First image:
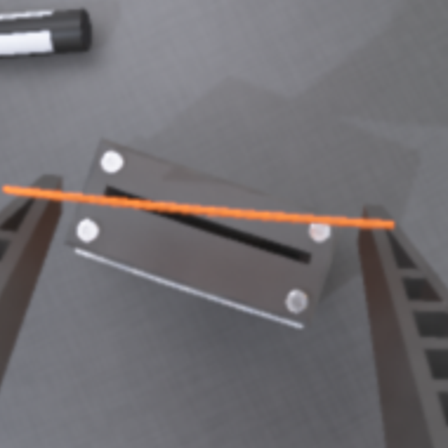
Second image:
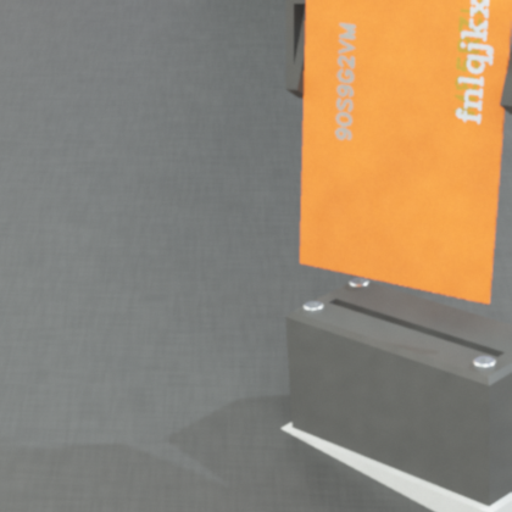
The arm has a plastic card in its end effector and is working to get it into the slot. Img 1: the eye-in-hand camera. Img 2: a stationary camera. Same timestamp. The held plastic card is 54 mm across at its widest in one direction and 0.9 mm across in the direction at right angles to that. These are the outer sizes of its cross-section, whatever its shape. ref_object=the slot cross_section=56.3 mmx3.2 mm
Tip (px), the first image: (225, 214)
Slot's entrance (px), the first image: (207, 225)
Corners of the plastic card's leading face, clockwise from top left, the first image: (121, 203), (331, 221), (331, 225), (121, 206)
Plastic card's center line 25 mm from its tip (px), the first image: (220, 213)
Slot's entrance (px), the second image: (412, 326)
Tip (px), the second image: (391, 282)
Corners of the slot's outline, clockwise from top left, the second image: (328, 302), (335, 298), (505, 352), (497, 357)
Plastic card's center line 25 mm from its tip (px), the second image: (395, 192)
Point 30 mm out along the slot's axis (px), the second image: (410, 221)
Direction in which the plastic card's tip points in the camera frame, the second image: [0.05, 0.90, 0.42]
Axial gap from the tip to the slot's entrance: 12.9 mm
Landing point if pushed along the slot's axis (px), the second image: (392, 327)
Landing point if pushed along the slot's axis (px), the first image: (225, 218)
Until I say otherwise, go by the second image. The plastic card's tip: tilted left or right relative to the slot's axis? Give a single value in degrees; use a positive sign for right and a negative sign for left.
-4
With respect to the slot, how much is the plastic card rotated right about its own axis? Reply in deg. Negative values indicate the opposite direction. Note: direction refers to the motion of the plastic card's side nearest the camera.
+13
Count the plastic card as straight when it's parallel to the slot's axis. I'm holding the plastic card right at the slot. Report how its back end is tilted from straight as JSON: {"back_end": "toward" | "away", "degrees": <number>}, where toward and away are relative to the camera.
{"back_end": "away", "degrees": 2}
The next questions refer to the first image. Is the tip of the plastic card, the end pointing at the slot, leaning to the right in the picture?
Yes
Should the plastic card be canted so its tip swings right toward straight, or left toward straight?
Left
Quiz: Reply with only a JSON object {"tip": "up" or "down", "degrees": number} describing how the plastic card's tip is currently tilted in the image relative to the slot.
{"tip": "up", "degrees": 3}
